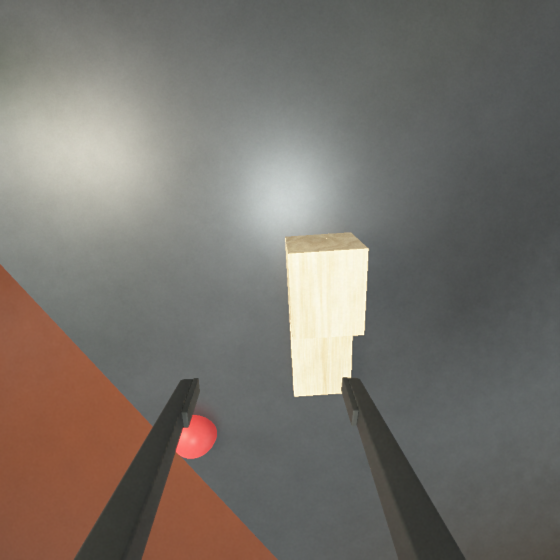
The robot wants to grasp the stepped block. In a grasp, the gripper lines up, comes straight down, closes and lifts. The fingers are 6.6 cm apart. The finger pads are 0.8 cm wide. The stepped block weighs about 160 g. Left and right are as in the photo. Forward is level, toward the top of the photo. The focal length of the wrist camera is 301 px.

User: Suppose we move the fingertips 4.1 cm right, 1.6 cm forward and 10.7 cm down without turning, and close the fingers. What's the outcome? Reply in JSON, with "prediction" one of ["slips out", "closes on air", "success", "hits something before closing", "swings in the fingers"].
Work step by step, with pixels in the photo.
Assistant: Open fingertips: [280, 271] and [365, 271]
Their height above the table: 2.7 cm
Way in: clear.
The fingers overlap it by 2.2 cm from their tips.
Width at the pads: 5.5 cm
Once gripped, the pads press on it about 5° from head-on.
Weight: about 160 g
Center of mass: [322, 306], 3.3 cm horizontally from the middle of where it's gripped
The pads can hold that.
Answer: {"prediction": "success"}

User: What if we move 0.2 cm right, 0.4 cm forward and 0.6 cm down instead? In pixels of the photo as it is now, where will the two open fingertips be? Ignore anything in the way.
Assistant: [205, 369] and [343, 368]

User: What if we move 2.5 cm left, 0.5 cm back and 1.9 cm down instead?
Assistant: [161, 367] and [286, 366]
